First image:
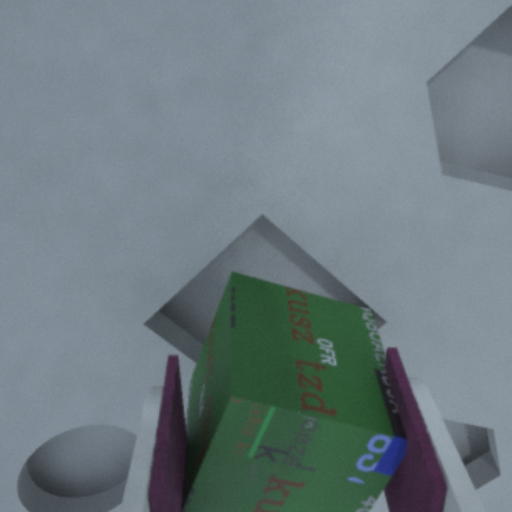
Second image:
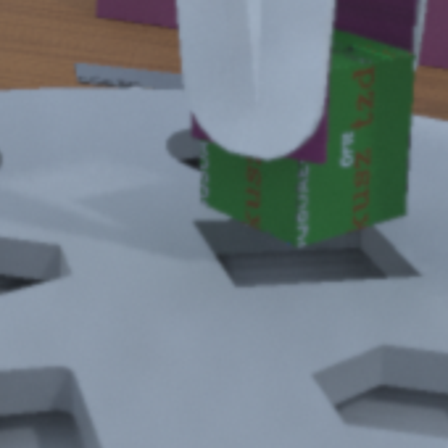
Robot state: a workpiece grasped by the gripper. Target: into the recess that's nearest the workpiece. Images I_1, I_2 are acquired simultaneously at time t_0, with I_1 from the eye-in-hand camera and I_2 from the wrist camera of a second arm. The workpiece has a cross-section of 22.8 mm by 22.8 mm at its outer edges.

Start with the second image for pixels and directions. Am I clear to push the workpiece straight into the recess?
Not yet. Turn the workpiece 25° clockwise, as seen from its rear end. Then slide it straight in.

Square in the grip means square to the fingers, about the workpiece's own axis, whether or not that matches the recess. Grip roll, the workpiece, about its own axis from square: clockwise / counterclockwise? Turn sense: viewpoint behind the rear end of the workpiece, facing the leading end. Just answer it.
Clockwise

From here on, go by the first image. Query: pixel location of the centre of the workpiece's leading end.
x=277, y=346

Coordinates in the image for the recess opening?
x=264, y=323

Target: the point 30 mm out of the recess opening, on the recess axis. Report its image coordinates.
x=265, y=462

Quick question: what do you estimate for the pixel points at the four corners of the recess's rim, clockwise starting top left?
x=143, y=324, x=262, y=213, x=387, y=322, x=265, y=414

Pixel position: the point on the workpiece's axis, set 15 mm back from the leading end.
x=283, y=415

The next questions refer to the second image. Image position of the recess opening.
x=304, y=248

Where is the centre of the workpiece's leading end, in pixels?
x=304, y=209

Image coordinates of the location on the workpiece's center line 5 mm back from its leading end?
x=305, y=180

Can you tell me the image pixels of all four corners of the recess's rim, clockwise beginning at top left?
x=191, y=220, x=362, y=214, x=423, y=276, x=235, y=287

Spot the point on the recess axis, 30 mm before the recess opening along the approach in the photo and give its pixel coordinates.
x=314, y=67

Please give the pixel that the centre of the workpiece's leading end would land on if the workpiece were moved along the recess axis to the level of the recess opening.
x=302, y=252

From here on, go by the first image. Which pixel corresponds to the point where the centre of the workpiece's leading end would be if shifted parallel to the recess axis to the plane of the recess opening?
x=276, y=319
